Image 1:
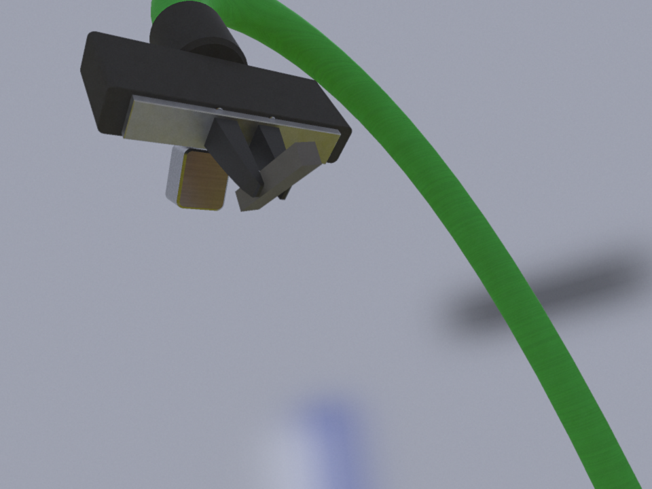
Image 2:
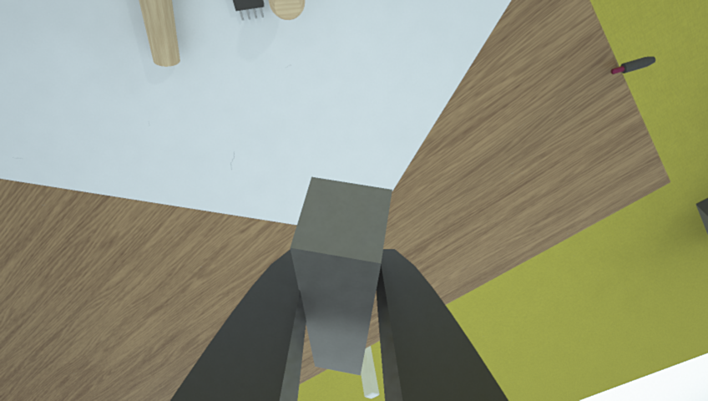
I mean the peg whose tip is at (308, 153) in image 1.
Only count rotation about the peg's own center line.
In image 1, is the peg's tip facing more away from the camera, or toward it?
toward

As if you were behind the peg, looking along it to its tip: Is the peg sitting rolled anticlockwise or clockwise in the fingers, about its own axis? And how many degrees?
10 degrees clockwise

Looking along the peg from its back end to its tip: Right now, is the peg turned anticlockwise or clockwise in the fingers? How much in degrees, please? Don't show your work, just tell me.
10 degrees clockwise

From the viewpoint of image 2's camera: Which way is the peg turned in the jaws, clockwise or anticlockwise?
clockwise

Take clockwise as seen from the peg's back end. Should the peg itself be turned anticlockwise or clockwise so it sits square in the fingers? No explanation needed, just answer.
anticlockwise
